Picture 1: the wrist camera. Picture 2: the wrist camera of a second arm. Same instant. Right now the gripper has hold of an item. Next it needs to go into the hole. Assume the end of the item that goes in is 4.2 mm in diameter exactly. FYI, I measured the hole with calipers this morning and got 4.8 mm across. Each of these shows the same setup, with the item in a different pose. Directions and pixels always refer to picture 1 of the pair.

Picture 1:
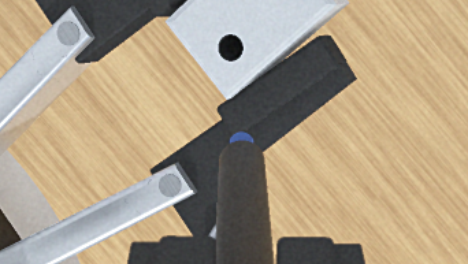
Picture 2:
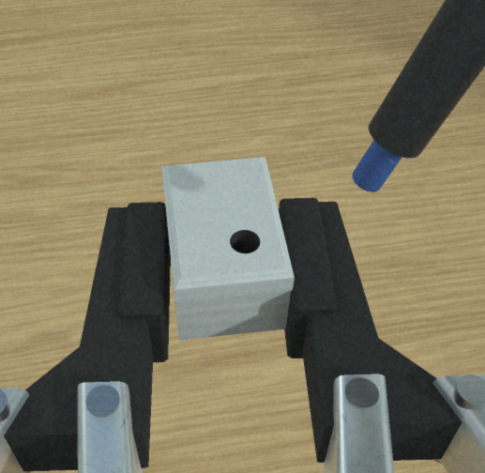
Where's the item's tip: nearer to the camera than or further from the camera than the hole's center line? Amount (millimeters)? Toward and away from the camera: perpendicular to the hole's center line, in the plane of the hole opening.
0 mm

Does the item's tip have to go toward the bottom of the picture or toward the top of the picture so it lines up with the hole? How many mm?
16 mm up

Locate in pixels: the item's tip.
[241, 143]

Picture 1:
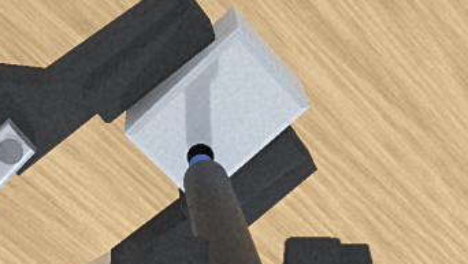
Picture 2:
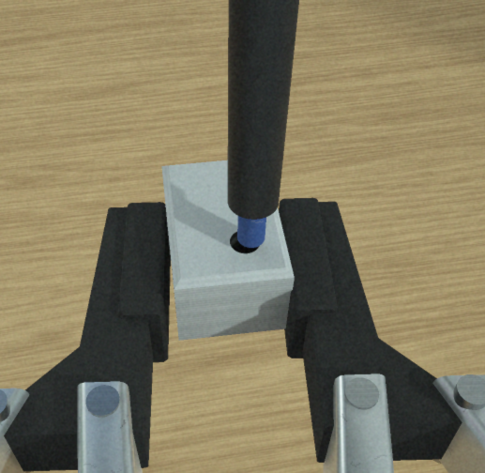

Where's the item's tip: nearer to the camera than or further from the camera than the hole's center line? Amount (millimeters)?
1 mm further

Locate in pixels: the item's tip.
[201, 165]

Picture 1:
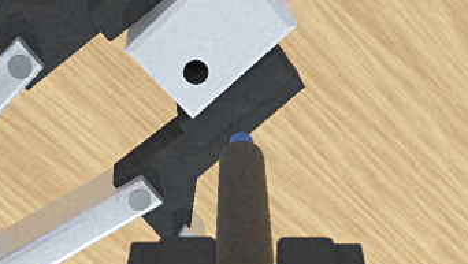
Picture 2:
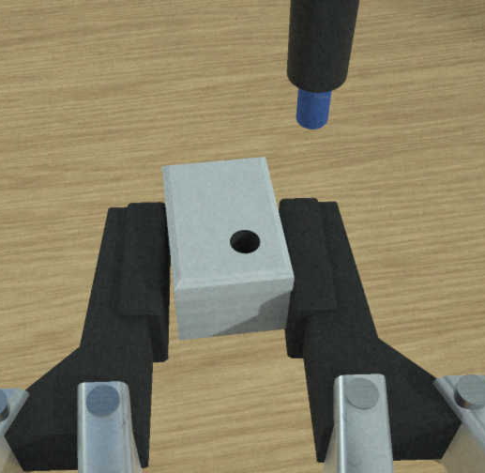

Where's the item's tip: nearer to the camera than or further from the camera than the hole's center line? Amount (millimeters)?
6 mm further

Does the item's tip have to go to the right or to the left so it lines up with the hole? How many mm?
7 mm left

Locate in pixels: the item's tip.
[241, 143]

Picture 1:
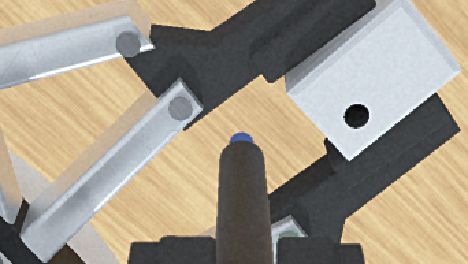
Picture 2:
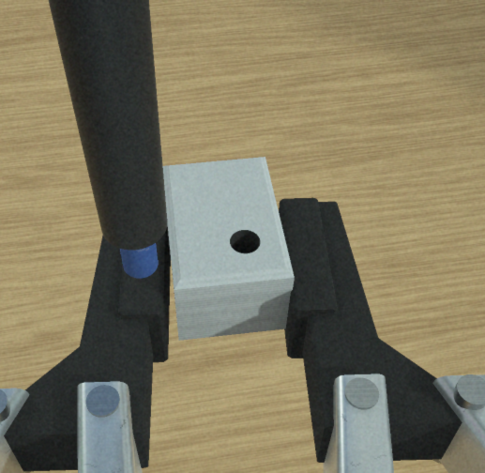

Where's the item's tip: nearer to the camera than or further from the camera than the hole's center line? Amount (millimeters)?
5 mm nearer

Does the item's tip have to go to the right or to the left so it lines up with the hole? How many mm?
21 mm right

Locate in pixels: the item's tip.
[241, 143]

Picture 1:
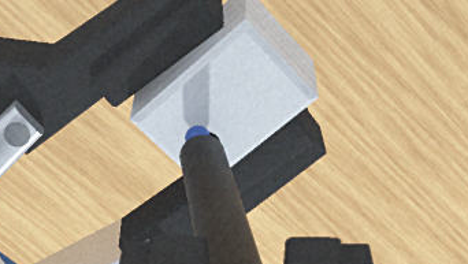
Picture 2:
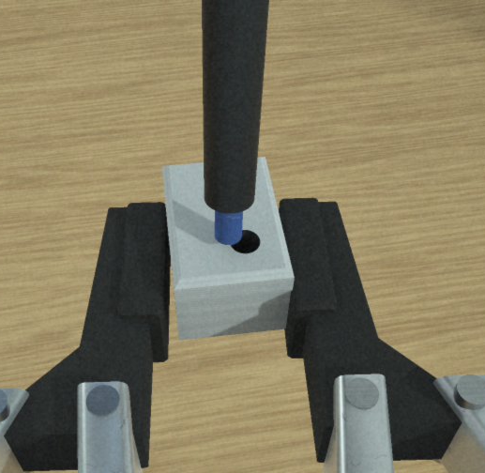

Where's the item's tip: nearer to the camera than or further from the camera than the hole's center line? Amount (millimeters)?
2 mm nearer

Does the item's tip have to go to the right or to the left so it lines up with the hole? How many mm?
2 mm right

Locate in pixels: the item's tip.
[197, 136]
